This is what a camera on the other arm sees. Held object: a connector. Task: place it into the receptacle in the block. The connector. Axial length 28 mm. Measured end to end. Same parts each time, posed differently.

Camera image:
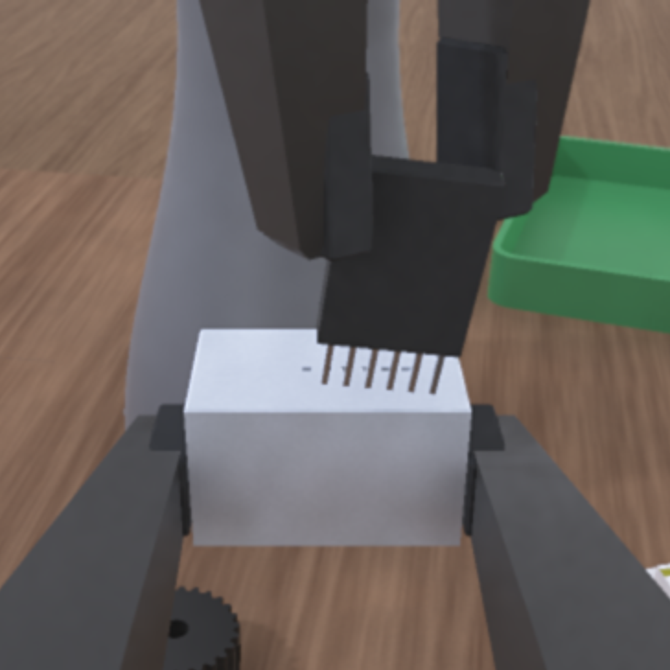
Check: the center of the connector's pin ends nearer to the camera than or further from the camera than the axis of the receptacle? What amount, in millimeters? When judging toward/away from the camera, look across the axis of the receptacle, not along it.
Nearer, 14 mm
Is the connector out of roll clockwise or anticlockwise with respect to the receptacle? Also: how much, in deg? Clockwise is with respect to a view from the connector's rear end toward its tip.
Anticlockwise, 2 degrees
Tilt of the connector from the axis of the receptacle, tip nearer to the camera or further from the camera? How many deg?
Further, 8 degrees
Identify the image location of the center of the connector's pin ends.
x=378, y=387
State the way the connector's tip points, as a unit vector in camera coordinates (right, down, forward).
[-0.13, 0.76, 0.64]

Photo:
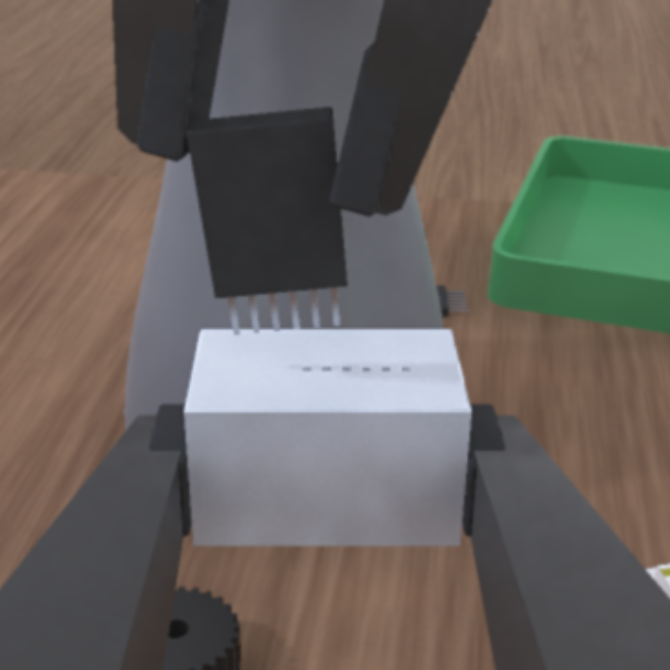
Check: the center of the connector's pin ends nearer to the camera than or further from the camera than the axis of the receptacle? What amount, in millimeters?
Further, 1 mm
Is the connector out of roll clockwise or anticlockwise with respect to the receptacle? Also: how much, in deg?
Anticlockwise, 1 degree
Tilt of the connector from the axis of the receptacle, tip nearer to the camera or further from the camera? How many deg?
Further, 8 degrees
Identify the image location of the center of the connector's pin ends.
x=286, y=328
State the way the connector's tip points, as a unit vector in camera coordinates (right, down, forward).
[0.09, 0.77, 0.63]

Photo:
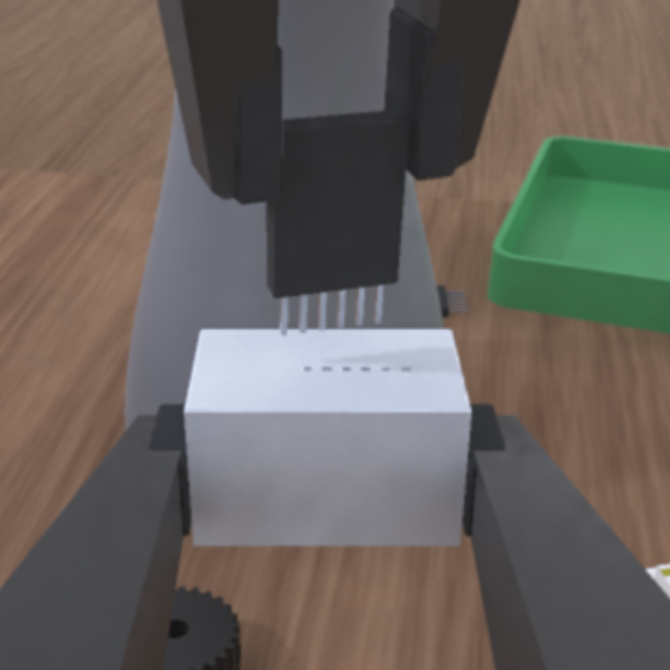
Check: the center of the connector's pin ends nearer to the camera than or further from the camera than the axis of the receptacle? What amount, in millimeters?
Further, 4 mm
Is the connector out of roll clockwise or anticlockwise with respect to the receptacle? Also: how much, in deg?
Anticlockwise, 17 degrees
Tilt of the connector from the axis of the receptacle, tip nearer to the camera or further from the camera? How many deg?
Further, 5 degrees
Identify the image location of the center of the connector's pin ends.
x=331, y=328
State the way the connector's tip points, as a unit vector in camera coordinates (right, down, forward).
[-0.02, 0.80, 0.61]

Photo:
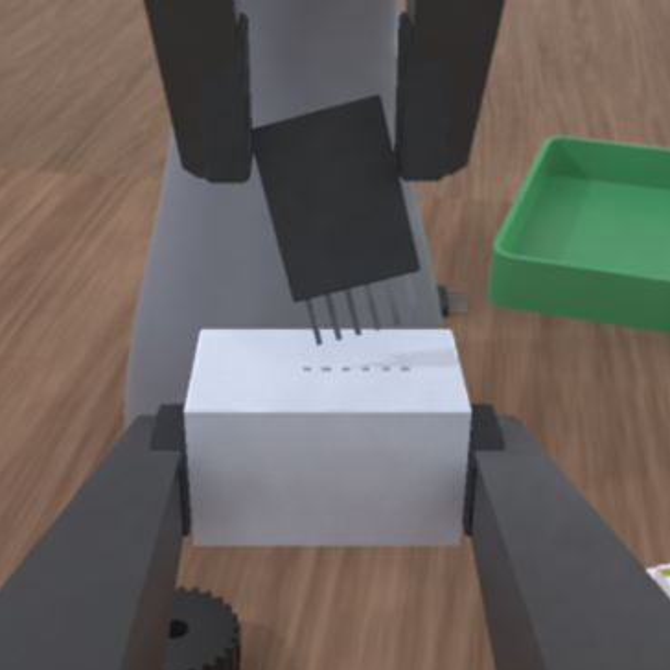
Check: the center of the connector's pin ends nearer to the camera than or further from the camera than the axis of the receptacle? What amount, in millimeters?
Further, 1 mm
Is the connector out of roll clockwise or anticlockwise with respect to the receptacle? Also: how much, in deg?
Anticlockwise, 1 degree
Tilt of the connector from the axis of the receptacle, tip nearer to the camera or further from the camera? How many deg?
Nearer, 14 degrees
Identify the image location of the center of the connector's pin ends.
x=368, y=332
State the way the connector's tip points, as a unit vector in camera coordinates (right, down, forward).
[0.25, 0.93, 0.28]
